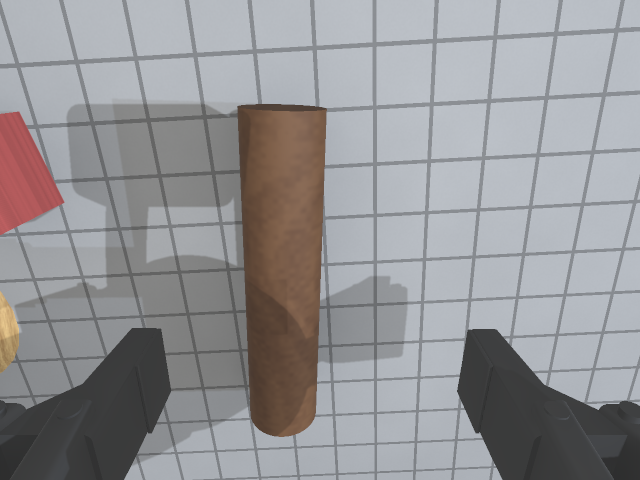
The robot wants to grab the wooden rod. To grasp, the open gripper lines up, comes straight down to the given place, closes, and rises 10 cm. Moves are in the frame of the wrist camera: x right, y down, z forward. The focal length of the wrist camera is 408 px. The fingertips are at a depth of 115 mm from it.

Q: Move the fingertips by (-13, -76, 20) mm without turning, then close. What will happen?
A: It's held firmly, and lifts cleanly.

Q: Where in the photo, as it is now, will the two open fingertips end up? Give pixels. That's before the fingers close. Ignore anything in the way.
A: (149, 113) and (401, 115)

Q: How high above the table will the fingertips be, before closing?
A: 11 mm

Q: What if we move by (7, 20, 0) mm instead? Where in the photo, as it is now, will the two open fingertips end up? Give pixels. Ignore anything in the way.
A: (192, 432) and (486, 432)

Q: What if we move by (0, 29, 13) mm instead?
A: (182, 440) and (446, 440)
